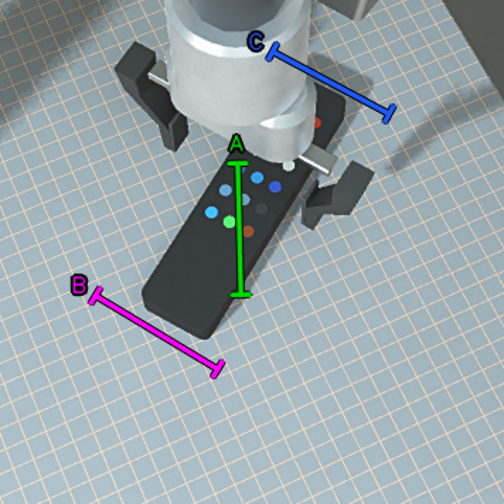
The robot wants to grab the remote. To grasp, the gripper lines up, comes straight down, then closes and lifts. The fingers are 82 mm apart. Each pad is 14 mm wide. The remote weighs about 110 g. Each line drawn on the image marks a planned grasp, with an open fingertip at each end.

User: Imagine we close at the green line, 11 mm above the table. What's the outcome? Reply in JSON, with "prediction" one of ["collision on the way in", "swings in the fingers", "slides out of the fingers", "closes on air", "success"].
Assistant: {"prediction": "collision on the way in"}
